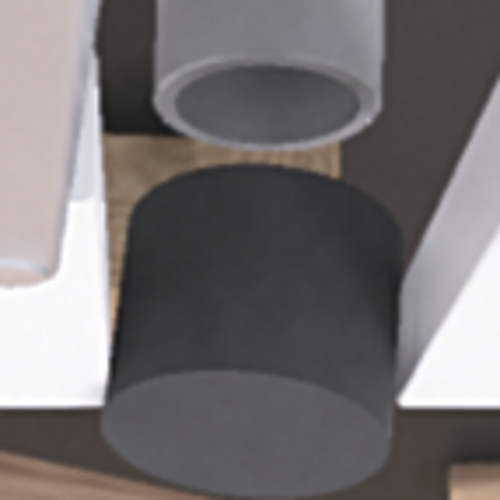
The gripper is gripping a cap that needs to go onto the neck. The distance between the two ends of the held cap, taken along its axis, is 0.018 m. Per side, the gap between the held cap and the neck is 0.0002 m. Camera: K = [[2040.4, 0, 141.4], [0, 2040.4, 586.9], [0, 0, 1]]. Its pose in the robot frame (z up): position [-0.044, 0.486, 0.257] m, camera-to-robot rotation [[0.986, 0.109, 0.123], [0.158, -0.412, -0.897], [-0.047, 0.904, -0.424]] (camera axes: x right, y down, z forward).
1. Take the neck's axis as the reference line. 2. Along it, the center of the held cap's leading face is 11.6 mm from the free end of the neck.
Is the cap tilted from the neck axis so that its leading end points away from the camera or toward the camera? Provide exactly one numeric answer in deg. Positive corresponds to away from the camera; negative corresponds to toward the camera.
10

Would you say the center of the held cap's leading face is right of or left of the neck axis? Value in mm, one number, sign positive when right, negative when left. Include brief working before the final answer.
Leading end at (265, 238), neck at (267, 106)
Gap along the axis ≈ 11.6 mm
Pushed straight on, it lands at (269, 106)
Its miss has a component of 1.7 px right
Scale that way ≈ 12.12 px/mm
Offset = 1.7 / 12.12 = 0.1 mm
Final answer: 0.1

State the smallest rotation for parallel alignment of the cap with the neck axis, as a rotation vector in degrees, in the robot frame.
[9, 6, 1]

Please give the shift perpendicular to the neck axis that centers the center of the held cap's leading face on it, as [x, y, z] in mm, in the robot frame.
[-0.1, -0.1, 0.0]

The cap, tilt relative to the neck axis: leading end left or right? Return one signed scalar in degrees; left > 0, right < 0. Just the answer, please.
-4

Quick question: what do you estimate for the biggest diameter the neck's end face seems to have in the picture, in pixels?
226

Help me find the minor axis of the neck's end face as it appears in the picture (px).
96

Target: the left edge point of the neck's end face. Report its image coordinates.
(154, 105)

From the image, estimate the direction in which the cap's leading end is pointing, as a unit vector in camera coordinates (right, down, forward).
[0.11, -0.93, 0.36]

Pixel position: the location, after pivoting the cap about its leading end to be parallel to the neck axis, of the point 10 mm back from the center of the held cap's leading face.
(262, 356)
